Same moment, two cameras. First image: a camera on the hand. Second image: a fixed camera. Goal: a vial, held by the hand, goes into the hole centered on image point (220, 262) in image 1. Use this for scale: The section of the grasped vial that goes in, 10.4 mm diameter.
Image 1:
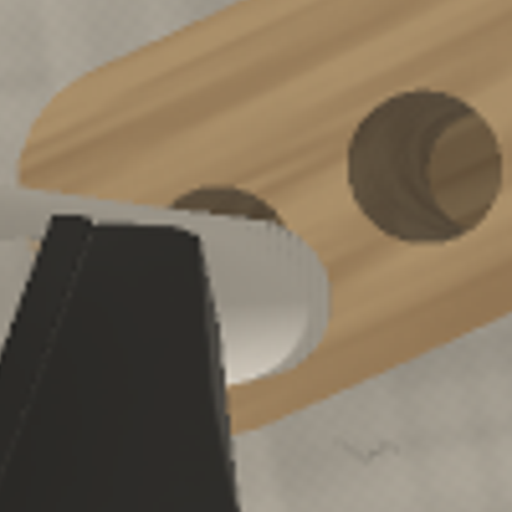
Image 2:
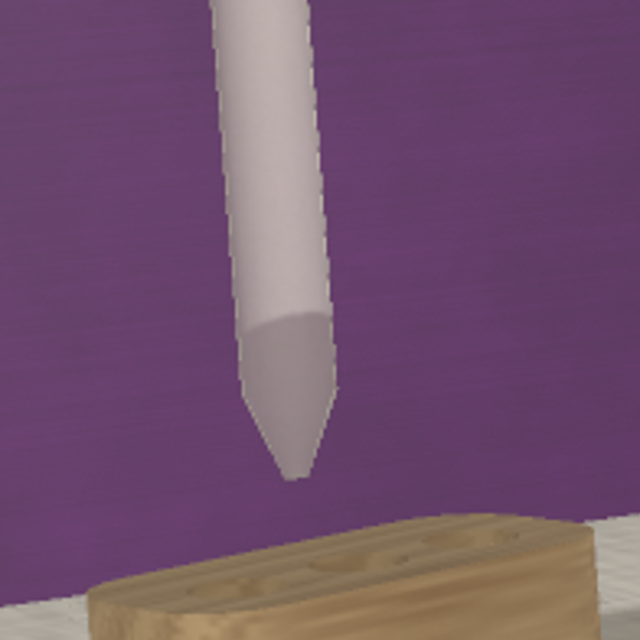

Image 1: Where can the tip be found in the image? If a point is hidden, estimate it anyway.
(280, 297)
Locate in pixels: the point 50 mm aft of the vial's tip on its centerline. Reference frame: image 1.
(63, 304)
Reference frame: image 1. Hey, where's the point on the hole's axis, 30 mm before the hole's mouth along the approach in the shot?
(104, 273)
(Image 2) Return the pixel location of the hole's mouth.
(238, 588)
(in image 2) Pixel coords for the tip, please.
(296, 477)
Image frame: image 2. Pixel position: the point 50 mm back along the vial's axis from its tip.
(260, 18)
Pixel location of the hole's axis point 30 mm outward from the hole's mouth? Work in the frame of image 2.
(215, 316)
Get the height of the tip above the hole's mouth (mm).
11.8 mm
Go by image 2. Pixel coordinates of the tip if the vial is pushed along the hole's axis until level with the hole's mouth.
(304, 583)
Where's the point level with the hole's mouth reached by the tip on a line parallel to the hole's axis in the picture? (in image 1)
(314, 290)
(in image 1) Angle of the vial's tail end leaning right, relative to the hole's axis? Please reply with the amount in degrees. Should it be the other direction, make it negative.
1
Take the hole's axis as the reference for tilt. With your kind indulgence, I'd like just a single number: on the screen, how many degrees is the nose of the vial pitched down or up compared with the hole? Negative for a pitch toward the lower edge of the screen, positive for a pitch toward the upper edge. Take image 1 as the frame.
-2°
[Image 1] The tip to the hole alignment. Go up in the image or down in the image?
up
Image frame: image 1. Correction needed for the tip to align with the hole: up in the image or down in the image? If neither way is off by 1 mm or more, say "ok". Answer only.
up
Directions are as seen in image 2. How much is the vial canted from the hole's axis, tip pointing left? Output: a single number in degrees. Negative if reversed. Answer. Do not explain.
0
